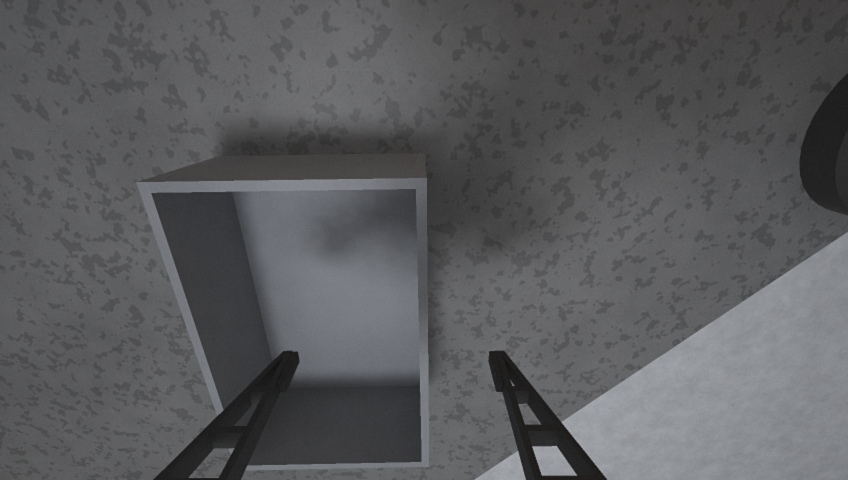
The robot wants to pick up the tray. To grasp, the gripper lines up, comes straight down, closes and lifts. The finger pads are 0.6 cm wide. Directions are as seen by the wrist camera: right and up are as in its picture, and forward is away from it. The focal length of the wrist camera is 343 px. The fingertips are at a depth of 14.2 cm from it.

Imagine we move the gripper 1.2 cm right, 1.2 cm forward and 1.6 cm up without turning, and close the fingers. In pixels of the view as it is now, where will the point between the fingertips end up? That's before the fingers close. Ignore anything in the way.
(424, 310)

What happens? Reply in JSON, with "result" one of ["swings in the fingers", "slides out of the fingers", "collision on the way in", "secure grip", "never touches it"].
{"result": "secure grip"}
